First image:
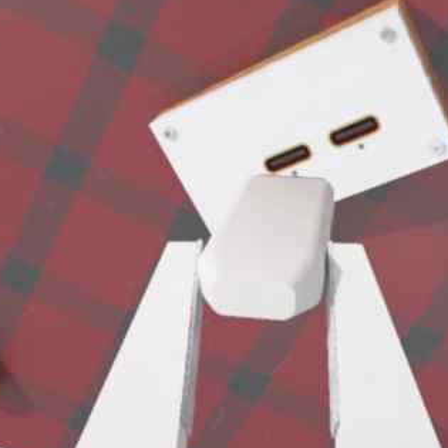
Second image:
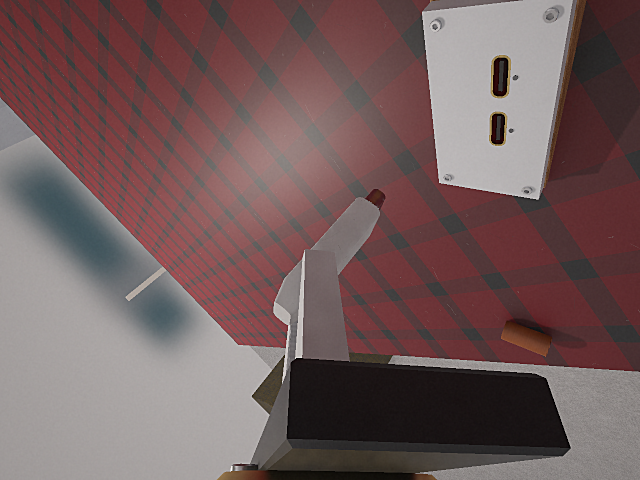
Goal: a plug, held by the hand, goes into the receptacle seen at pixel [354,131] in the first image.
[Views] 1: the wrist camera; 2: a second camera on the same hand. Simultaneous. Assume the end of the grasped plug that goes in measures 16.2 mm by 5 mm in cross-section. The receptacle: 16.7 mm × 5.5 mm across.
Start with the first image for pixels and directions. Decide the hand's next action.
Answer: Swing the plug's rear end 2.1 degrees left and 5.4 degrees away from the camera, pivoting on its leading end. Twist it 27.4 degrees counterclockwise, as seen from its rear end. Move the plug 11 mm right and 12 mm away from the camera. Then guide it straight in.
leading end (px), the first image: (291, 186)
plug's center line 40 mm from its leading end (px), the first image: (261, 273)
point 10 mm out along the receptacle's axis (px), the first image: (351, 141)
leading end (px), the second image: (374, 204)
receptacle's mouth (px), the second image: (500, 77)
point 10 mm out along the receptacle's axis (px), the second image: (492, 91)
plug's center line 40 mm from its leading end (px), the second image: (300, 292)
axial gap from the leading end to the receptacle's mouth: 79 mm
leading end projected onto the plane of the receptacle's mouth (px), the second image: (461, 77)
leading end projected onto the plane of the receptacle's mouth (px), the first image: (334, 88)

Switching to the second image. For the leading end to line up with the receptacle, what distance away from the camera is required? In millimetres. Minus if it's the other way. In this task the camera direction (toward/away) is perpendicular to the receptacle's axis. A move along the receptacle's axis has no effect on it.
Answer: -8

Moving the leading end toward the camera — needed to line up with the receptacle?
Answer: yes
